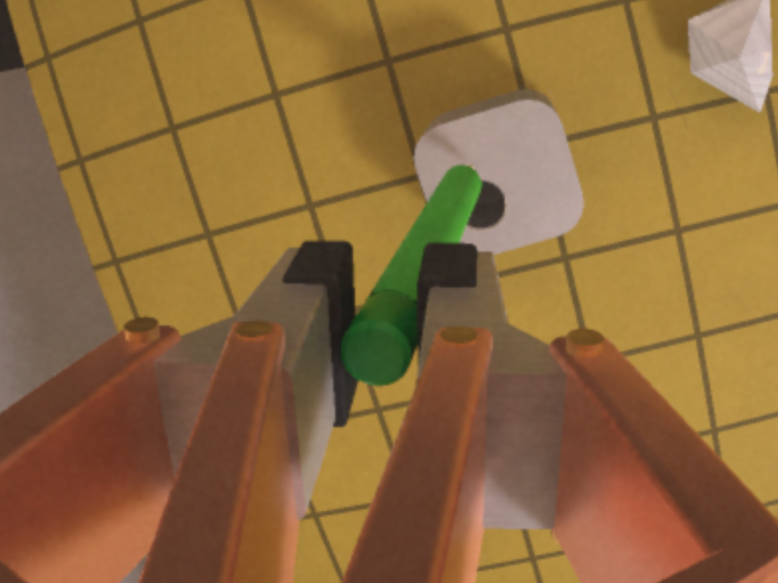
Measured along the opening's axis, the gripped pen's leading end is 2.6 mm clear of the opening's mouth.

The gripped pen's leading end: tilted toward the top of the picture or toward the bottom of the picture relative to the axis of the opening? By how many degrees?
1° up
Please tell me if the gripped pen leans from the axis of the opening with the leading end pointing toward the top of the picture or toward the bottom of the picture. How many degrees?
1° up
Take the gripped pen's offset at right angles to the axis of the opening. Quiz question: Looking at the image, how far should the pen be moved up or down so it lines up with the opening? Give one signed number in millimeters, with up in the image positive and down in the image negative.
-13 mm
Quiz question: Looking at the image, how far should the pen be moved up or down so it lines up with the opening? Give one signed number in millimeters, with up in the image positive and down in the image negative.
-13 mm
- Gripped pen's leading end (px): (471, 165)
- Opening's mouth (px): (480, 205)
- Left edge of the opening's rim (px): (455, 204)
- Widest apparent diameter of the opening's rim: 49 px
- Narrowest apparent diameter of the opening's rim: 48 px
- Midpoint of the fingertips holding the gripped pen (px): (390, 315)
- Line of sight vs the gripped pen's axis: 13°
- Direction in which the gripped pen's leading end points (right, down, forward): [0.11, -0.32, 0.94]
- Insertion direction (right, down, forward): [0.05, -0.31, 0.95]
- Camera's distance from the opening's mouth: 26.6 cm
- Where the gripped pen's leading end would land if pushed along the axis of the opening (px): (471, 164)
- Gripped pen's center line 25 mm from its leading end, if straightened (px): (467, 182)
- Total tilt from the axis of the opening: 3°
